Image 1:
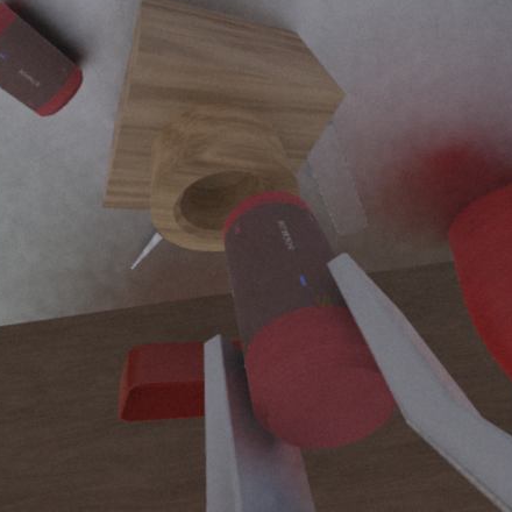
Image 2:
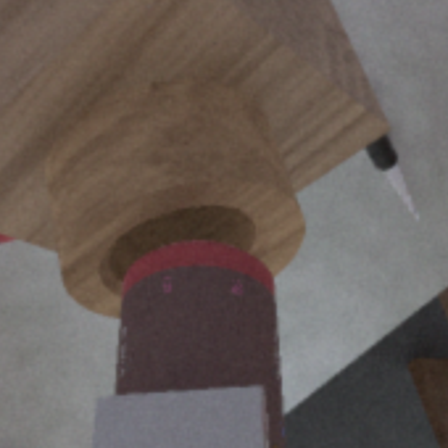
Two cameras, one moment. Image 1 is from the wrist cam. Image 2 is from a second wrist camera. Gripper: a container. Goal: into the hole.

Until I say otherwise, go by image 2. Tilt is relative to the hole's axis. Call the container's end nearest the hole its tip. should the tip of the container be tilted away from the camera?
no

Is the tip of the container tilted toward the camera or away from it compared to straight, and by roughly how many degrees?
Away from the camera, 7°

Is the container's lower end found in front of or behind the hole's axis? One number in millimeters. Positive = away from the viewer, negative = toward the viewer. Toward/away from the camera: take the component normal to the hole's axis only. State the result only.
-10.3

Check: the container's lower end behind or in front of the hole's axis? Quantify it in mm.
In front, 10.3 mm

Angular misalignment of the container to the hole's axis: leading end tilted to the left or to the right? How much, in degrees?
Right, 12 deg

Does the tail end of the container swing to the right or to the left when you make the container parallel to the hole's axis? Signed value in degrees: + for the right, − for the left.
12

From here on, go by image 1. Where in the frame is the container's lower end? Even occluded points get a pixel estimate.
(266, 224)

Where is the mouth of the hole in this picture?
(226, 208)

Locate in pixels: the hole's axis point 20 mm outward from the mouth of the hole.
(239, 274)

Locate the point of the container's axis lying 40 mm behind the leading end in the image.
(328, 400)

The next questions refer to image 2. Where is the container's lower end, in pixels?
(198, 278)

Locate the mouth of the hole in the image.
(185, 258)

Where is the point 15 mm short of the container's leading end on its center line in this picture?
(198, 360)

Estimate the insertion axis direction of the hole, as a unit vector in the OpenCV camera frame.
[-0.22, -0.83, 0.51]

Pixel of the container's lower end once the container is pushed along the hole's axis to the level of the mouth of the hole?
(184, 226)

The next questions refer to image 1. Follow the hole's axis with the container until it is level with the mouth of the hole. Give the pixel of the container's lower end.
(257, 193)
